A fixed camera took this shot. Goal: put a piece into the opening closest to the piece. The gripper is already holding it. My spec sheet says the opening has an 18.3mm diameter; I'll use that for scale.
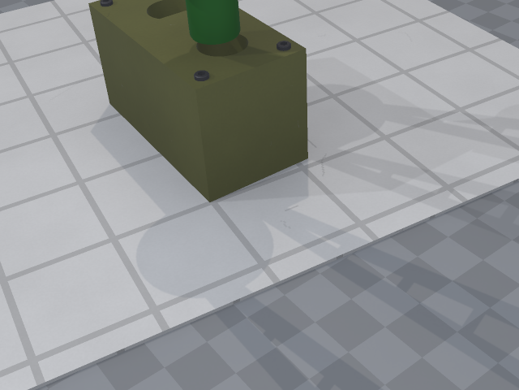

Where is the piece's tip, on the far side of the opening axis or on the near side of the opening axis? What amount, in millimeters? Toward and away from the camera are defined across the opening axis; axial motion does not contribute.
Near side, 0.6 mm

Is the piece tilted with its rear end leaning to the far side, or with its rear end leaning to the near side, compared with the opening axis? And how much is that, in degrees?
0 deg
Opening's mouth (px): (222, 44)
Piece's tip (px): (215, 33)
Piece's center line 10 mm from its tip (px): (212, 6)
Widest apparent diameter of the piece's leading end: 48 px
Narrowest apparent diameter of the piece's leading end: 22 px
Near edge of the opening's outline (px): (223, 56)
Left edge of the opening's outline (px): (196, 46)
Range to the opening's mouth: 26.1 cm
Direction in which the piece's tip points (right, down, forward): [0.06, 0.78, 0.62]
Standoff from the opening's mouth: 4.6 mm
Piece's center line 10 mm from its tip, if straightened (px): (212, 6)
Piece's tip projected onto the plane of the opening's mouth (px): (216, 45)
